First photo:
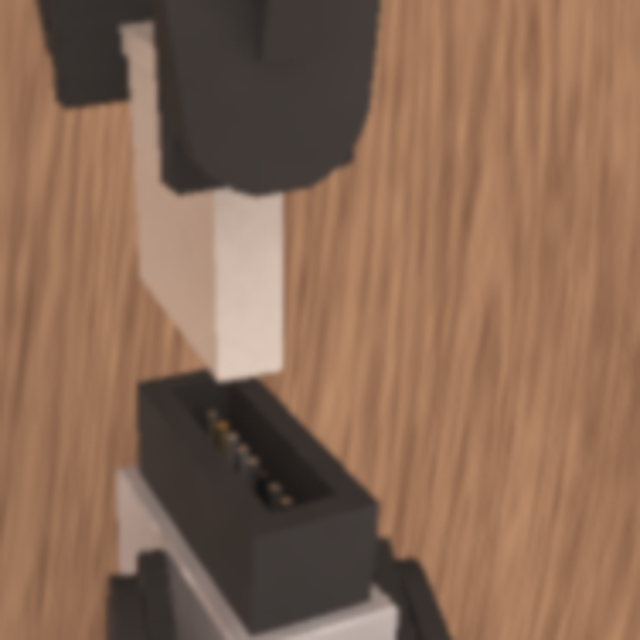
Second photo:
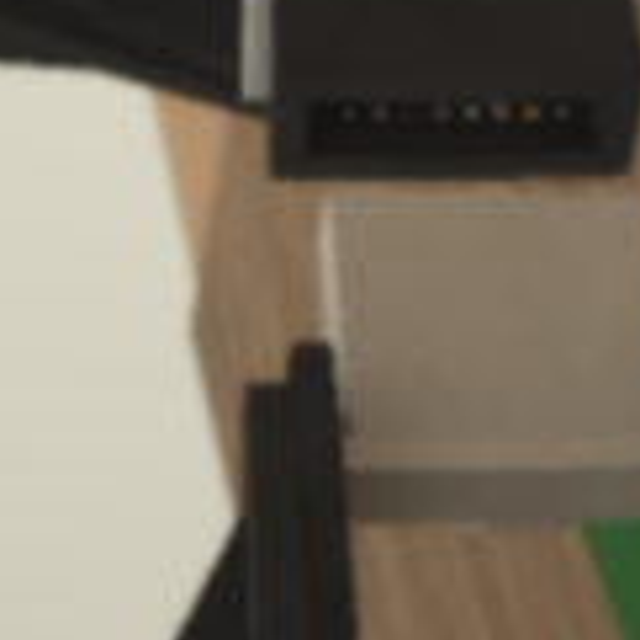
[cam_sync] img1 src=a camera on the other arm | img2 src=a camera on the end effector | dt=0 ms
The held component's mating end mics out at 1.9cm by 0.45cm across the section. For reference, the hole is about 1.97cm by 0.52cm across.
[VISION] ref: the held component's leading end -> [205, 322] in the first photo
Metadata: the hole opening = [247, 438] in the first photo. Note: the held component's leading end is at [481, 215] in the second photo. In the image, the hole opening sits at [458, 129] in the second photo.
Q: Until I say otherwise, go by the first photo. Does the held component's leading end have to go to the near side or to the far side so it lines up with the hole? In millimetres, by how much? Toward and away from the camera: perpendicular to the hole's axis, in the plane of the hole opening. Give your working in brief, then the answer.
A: The first photo: leading end at [205, 322], hole at [247, 438]
The second photo: leading end at [481, 215], hole at [458, 129]
Let g be the gap along the axis, d the offset away from the first photo's camera, and s the offset to the right in the first photo
s ≈ -3.1 mm
In the first photo it looks 8.4 mm out along the axis: 0.85 g + 0.53 d + 0.01 s = 8.4
In the second photo it looks 0.7 mm across the axis (right is positive): 0.82 d - 0.57 s = 0.7
Solving: g = 10.7 mm, d = -1.3 mm
So: far side, 1.3 mm

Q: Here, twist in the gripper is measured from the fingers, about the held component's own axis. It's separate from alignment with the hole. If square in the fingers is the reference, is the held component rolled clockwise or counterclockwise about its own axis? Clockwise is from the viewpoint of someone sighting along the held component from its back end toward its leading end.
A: clockwise

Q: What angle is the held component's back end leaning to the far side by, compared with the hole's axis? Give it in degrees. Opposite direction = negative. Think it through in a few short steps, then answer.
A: Leading end at [205, 322]
10 mm back along its center line: [201, 192]
If it were straight, that would be at [203, 193]
The difference has a component of 1.2 px to the far side
At about 4.94 px/mm, that's 1.2 / 4.94 = 0.2 mm
Its back end leans asin(0.2 / 10) = 1° that way, so its leading end points to the near side
So: 1

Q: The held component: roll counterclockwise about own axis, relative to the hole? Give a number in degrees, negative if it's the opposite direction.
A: -4

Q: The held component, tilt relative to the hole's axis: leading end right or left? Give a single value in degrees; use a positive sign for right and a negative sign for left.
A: 1
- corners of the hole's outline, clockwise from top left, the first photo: [169, 389], [227, 376], [337, 494], [270, 513]
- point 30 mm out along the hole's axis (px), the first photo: [245, 58]
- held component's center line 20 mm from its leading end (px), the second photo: [530, 489]
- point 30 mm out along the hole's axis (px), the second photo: [509, 514]
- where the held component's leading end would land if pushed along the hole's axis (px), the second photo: [464, 91]
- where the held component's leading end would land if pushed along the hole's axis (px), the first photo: [206, 448]
